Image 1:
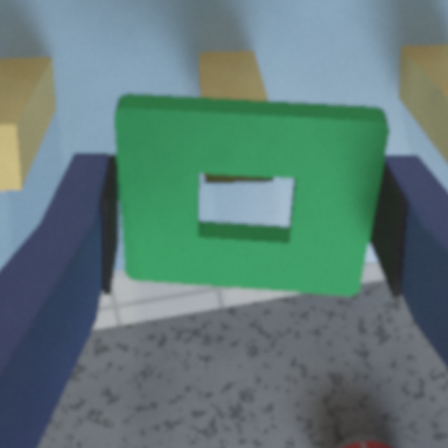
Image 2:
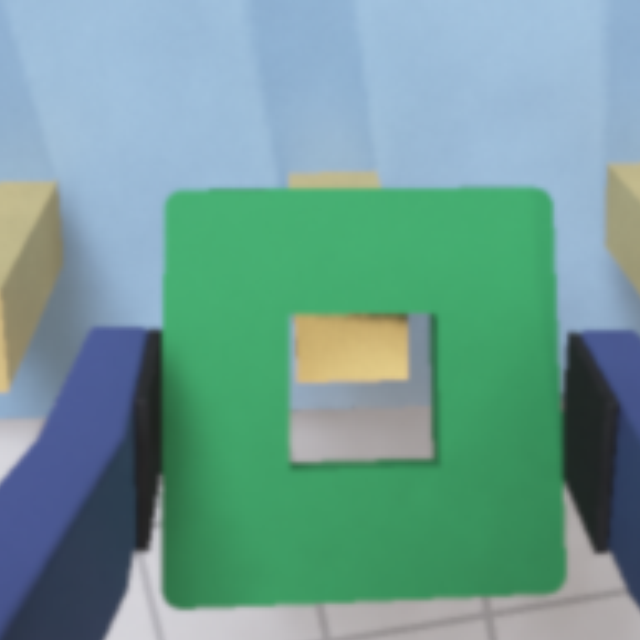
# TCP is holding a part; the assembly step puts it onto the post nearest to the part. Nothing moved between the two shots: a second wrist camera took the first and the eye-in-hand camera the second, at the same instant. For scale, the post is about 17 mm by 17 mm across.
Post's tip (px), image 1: (238, 150)
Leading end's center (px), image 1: (245, 192)
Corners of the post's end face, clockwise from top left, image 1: (202, 119), (273, 116), (274, 181), (204, 184)
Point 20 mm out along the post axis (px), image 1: (245, 193)
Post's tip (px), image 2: (351, 330)
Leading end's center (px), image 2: (358, 384)
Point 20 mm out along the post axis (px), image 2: (362, 398)
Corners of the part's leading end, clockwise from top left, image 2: (164, 189), (542, 186), (556, 581), (160, 597)
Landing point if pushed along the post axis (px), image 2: (349, 324)
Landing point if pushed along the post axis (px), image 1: (239, 154)

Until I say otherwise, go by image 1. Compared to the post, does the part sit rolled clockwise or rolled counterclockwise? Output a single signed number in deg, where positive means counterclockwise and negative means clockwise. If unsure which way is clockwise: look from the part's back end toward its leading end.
-2

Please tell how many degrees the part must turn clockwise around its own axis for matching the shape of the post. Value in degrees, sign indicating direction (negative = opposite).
-2

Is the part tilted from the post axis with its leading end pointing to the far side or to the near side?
Near side
